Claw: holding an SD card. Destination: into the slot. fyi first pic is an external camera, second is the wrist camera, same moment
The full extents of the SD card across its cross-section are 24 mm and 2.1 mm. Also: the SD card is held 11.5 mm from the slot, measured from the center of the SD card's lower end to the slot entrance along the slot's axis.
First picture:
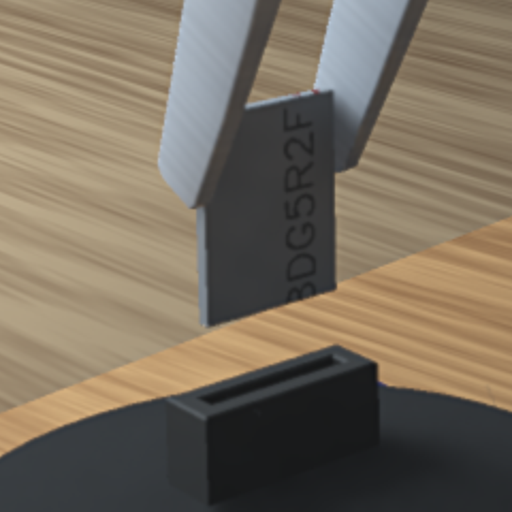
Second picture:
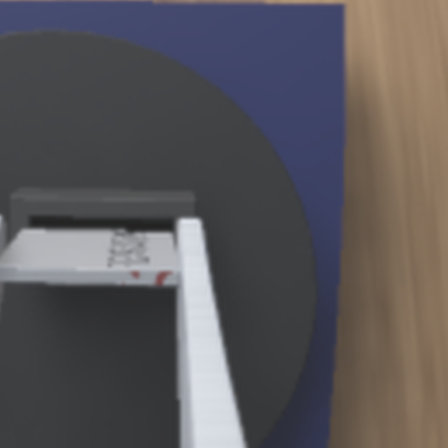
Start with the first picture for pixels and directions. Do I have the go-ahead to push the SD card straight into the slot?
Yes. It's lined up and straight, so push it straight in.
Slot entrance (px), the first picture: [274, 378]
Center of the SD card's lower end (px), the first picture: [269, 307]
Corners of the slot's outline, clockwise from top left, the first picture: [200, 397], [333, 355], [345, 360], [212, 403]
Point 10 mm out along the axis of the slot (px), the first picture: [272, 316]
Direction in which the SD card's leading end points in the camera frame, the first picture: [0.00, 0.98, 0.19]
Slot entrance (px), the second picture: [102, 228]
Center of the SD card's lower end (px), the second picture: [96, 237]
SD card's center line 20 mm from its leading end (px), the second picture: [90, 259]
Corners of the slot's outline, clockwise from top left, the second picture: [30, 217], [174, 220], [174, 238], [30, 235]
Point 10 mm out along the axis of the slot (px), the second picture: [99, 237]
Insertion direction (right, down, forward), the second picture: [0.06, 0.01, 1.00]
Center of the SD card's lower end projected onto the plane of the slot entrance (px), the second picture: [99, 227]
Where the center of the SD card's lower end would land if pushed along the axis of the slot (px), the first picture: [271, 379]
